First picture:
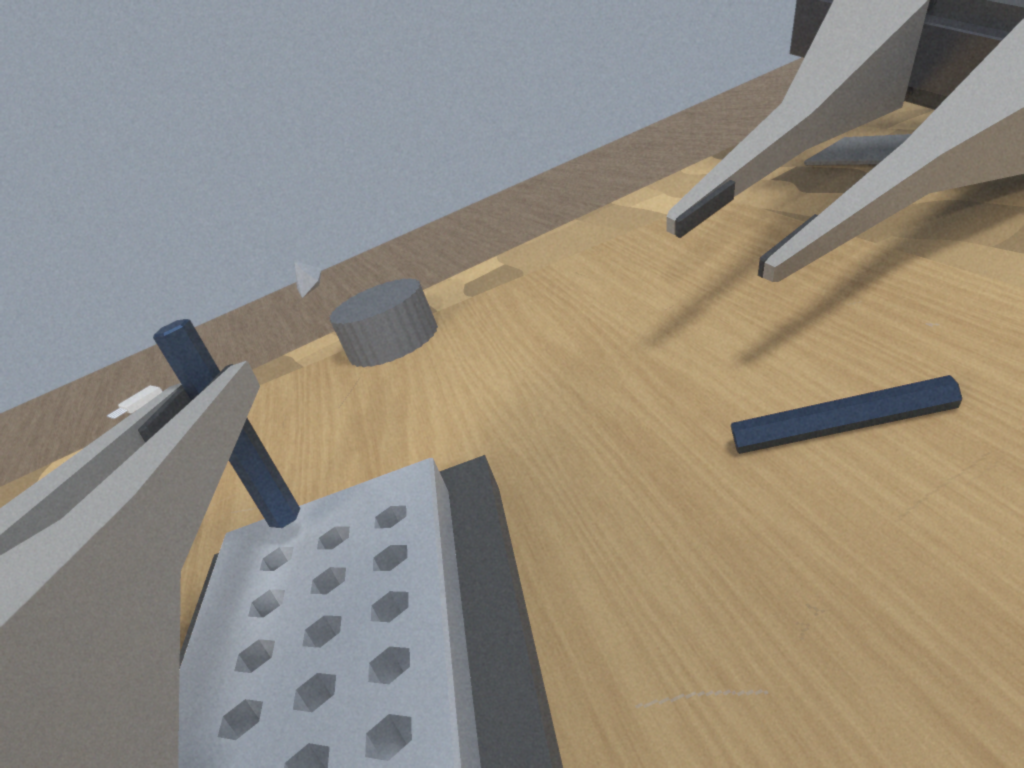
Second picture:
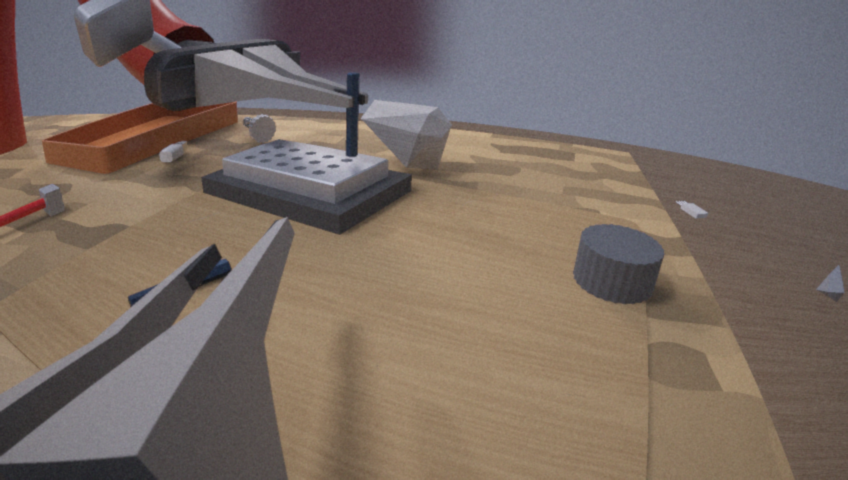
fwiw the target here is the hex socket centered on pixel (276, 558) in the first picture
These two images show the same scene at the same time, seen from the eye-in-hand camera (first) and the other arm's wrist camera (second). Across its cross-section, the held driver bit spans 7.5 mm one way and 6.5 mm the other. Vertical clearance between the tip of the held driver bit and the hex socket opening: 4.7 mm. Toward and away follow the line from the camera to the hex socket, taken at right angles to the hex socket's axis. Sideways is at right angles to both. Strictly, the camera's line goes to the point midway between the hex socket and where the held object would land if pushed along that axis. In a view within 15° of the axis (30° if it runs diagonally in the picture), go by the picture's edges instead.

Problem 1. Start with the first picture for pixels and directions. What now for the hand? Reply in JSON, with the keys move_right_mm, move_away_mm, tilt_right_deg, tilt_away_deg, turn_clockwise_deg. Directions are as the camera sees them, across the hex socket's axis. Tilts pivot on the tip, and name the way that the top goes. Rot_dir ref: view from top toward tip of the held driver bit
{"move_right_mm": -5.8, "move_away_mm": -4.5, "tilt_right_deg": 1, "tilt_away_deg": -1, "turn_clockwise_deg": -7}
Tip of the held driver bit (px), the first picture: x=286, y=519
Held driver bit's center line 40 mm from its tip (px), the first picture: x=192, y=363
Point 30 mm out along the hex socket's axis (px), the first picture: x=207, y=445
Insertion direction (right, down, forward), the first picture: [0.32, 0.84, 0.44]
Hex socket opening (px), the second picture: x=346, y=160
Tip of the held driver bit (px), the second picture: x=351, y=156
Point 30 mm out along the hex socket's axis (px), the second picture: x=346, y=111
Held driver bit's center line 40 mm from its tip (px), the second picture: x=353, y=87
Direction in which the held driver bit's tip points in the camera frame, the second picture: [-0.06, 0.89, 0.44]
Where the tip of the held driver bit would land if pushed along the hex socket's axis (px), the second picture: x=351, y=163
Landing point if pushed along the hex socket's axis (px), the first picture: x=295, y=535
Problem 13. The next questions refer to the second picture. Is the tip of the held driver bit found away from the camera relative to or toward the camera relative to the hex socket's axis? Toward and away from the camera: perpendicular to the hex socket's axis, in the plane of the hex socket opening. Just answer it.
Toward
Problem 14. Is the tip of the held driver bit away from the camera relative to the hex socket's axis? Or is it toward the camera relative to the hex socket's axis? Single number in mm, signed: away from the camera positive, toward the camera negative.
-6.6
